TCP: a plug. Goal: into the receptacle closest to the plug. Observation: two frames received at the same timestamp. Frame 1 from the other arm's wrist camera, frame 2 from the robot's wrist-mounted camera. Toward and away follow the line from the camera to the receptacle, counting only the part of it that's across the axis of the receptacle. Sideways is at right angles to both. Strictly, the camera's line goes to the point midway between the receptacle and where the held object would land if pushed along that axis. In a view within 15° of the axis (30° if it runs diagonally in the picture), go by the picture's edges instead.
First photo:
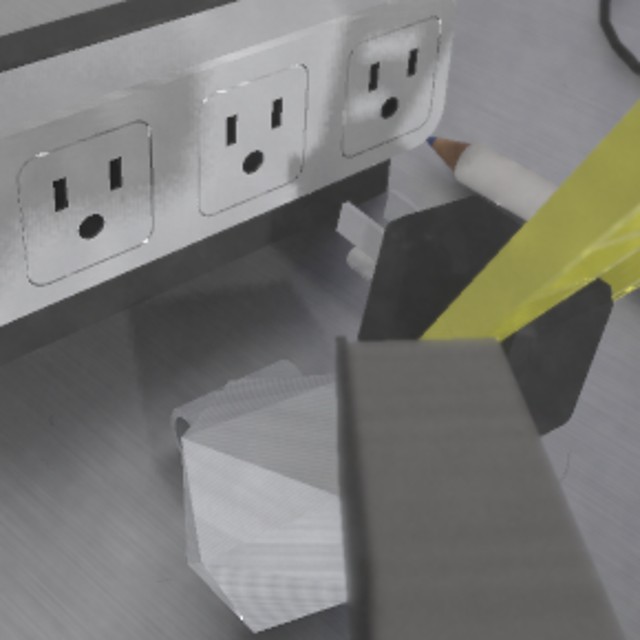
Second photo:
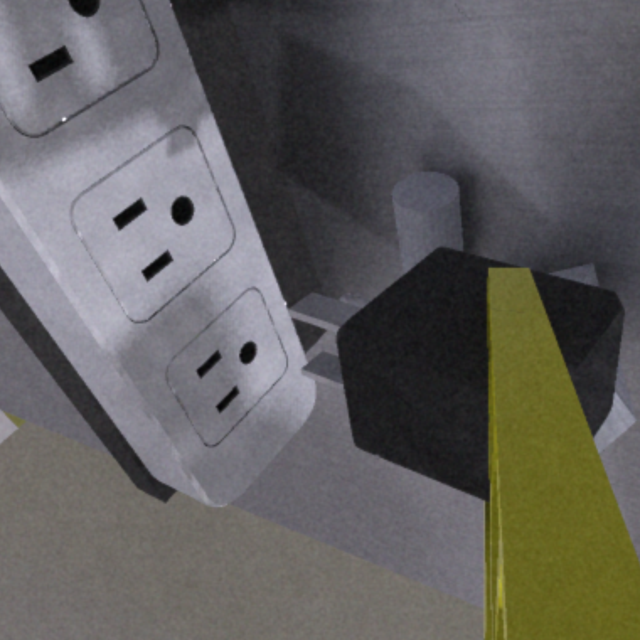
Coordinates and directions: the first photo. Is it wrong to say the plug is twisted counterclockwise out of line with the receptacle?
Yes
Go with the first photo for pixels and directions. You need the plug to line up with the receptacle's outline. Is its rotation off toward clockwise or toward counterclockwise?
It's off toward clockwise.
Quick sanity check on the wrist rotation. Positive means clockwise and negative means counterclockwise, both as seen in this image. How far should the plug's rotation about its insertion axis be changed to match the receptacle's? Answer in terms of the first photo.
-10°
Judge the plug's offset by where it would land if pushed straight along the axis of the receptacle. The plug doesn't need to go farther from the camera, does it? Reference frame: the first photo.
Yes, it does.
